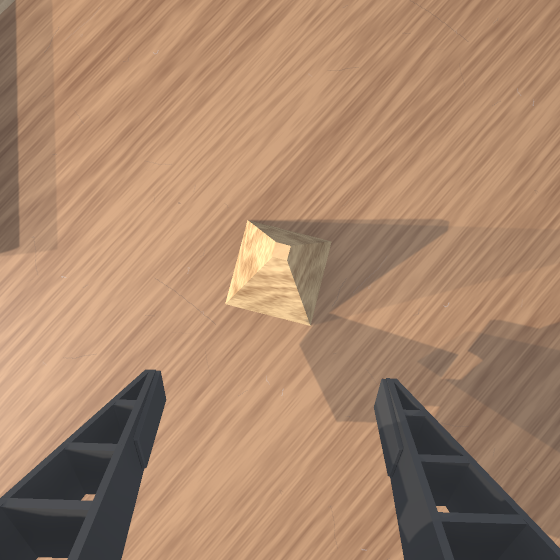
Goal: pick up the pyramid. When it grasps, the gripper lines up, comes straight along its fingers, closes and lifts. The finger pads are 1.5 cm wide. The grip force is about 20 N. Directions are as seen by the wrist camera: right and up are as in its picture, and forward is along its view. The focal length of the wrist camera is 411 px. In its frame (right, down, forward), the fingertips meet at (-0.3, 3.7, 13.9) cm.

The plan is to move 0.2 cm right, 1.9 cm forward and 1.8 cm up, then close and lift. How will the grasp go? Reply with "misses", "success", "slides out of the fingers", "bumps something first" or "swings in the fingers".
misses

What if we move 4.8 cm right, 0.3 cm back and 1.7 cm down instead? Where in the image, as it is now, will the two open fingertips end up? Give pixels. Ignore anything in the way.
(307, 439) and (524, 447)

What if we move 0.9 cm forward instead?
(170, 378) and (371, 386)

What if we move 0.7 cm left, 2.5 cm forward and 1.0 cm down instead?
(164, 394) and (345, 401)

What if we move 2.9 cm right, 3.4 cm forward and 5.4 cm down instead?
(255, 493) and (425, 499)

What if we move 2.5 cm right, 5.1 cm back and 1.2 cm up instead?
(212, 389) and (548, 401)

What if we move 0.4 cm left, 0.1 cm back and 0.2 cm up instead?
(150, 381) and (365, 388)
